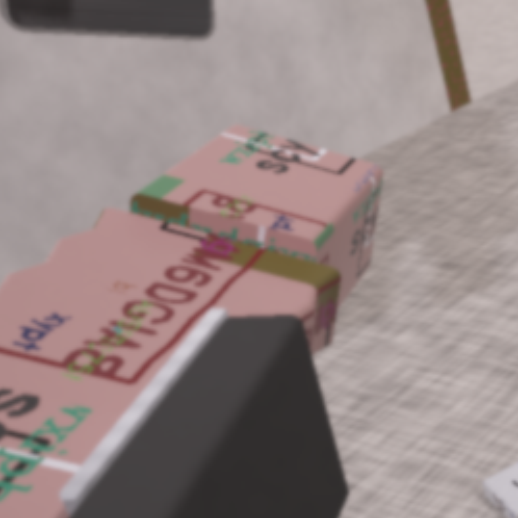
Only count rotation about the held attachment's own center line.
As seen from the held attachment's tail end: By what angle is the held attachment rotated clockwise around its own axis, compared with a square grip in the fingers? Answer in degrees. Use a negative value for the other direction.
18

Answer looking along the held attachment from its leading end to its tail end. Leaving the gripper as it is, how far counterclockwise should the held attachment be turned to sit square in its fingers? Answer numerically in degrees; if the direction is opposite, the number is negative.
-18
